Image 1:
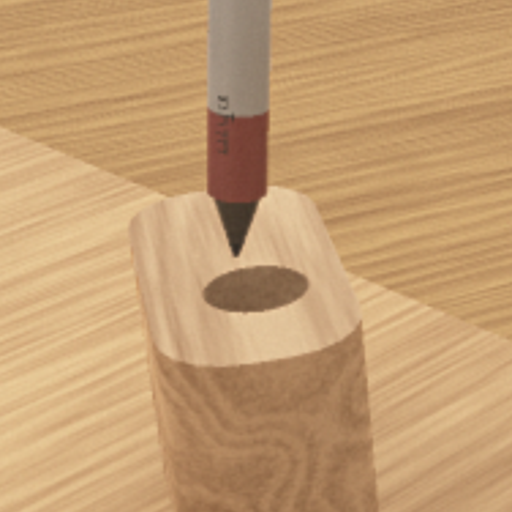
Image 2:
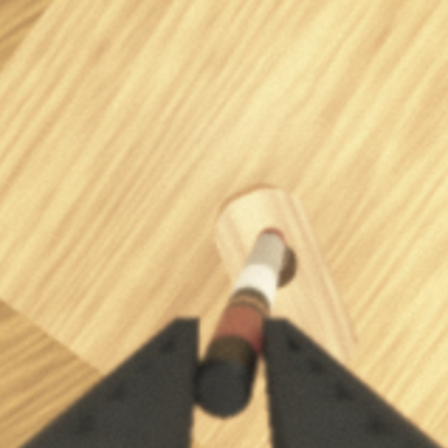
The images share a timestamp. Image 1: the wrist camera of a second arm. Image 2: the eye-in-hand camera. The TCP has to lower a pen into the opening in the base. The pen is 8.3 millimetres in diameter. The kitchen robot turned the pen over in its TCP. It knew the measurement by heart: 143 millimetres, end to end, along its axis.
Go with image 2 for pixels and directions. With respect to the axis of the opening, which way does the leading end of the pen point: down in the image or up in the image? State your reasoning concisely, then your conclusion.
Leading end at [272, 236]
50 mm back along its center line: [262, 266]
If it were straight, that would be at [285, 255]
The difference has a component of 10.6 px down in the image
At about 4.22 px/mm, that's 10.6 / 4.22 = 2.5 mm
Its rear end leans asin(2.5 / 50) = 3° that way, so its leading end points up in the image
=> up

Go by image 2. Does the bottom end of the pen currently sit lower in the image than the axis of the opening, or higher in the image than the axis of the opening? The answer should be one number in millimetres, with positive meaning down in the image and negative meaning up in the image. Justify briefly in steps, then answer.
Leading end at [272, 236], opening at [272, 264]
Gap along the axis ≈ 10.3 mm
Pushed straight in, it lands at [270, 233]
Its miss has a component of 31.4 px up in the image
Scale that way ≈ 3.26 px/mm
Offset = 31.4 / 3.26 = 9.6 mm
=> -9.6

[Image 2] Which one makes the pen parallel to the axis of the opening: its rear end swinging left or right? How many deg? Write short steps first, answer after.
Leading end at [272, 236]
50 mm back along its center line: [262, 266]
If it were straight, that would be at [285, 255]
The difference has a component of 22.7 px left
At about 4.22 px/mm, that's 22.7 / 4.22 = 5.4 mm
Its rear end leans asin(5.4 / 50) = 6° that way, so its leading end points right
=> 6° right
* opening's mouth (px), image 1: [256, 288]
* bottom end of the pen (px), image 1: [236, 256]
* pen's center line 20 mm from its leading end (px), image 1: [238, 125]
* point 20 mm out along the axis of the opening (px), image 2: [276, 273]
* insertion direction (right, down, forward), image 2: [-0.01, -0.02, 1.00]
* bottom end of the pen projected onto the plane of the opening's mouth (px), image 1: [243, 319]

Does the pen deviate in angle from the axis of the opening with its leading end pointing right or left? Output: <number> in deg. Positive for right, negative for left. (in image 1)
-7

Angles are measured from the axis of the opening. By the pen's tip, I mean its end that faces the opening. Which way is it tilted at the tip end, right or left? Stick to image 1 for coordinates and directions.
left
